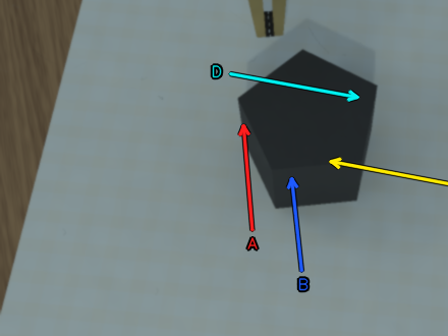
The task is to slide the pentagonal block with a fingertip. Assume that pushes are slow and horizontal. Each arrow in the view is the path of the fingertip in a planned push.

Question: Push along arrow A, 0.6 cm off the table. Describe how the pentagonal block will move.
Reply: It slides, and turns clockwise by about 15° (seen from above).
